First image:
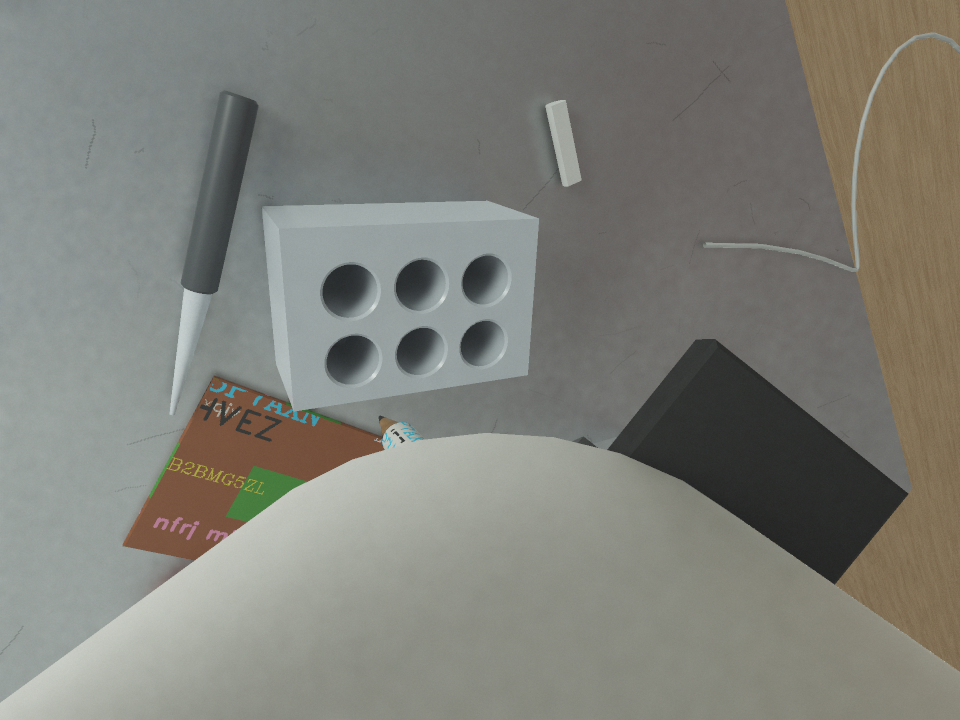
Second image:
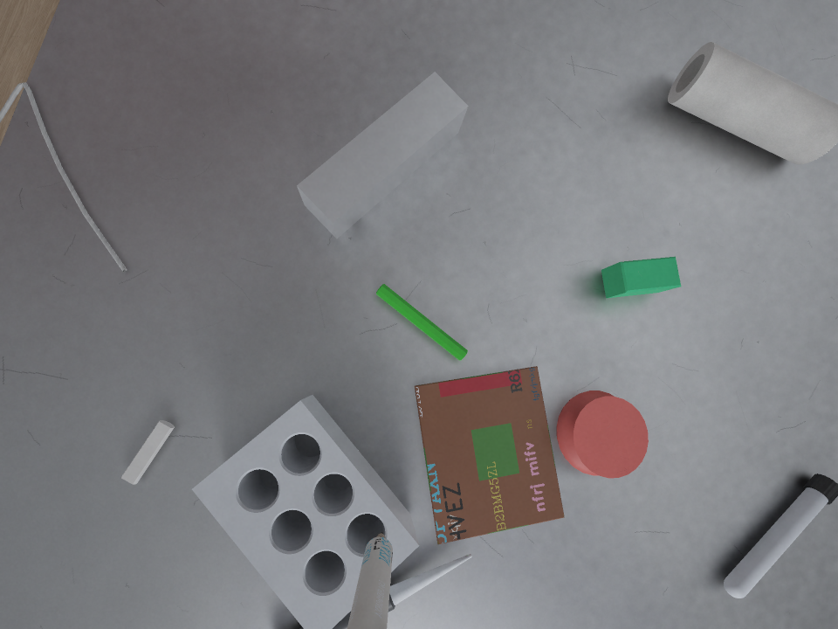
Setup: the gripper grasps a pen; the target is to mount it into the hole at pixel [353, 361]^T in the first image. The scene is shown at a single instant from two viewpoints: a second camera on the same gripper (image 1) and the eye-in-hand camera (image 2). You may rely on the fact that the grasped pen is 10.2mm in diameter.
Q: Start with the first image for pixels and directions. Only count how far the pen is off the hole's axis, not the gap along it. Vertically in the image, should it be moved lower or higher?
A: Higher
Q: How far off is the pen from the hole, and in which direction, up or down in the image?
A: 10 mm down
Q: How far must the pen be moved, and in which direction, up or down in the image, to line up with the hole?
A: 10 mm up
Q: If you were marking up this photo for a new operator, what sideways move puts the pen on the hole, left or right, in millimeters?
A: Left, 2 mm
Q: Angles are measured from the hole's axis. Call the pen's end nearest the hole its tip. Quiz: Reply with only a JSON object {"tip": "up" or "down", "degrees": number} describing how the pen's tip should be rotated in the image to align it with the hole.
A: {"tip": "up", "degrees": 3.9}
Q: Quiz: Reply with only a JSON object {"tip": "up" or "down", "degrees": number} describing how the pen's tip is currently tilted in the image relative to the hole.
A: {"tip": "down", "degrees": 3.9}
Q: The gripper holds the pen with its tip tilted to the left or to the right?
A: The tip is tilted to the left.
